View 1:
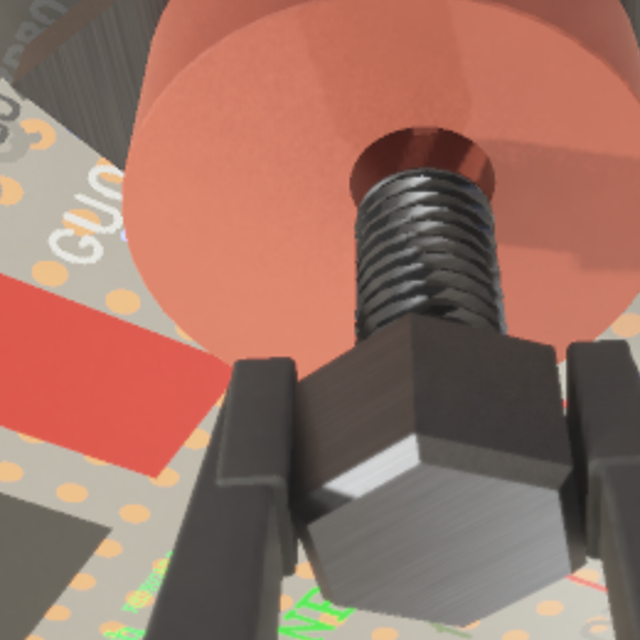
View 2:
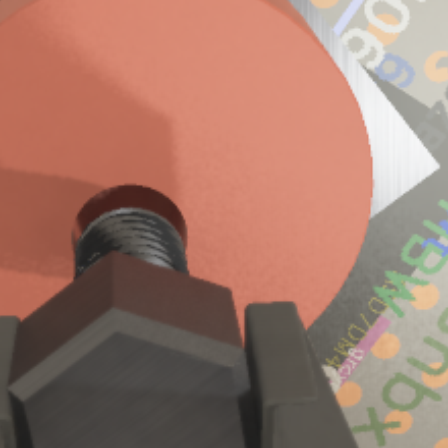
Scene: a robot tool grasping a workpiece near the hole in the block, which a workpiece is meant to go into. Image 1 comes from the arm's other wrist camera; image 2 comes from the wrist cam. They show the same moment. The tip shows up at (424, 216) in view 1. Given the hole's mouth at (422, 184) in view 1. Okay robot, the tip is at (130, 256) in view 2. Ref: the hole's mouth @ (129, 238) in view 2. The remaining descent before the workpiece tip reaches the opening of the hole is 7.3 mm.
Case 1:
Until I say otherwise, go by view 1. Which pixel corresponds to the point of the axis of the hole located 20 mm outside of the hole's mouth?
(427, 279)

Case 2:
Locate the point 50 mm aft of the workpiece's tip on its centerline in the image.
(440, 505)

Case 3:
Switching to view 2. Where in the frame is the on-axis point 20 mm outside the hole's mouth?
(132, 287)

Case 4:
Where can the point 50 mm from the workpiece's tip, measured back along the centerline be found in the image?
(136, 410)

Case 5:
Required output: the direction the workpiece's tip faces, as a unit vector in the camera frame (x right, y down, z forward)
[-0.03, -0.36, 0.93]

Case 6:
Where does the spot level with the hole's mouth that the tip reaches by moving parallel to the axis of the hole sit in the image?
(129, 239)

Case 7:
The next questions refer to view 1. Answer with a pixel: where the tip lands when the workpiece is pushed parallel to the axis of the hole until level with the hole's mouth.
(422, 183)

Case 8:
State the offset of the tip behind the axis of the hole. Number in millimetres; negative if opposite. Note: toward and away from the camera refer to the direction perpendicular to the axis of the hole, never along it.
-0.2

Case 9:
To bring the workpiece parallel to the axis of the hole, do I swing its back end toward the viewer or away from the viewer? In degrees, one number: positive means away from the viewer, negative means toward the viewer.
0

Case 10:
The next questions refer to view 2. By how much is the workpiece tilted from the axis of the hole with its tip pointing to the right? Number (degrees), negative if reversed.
0
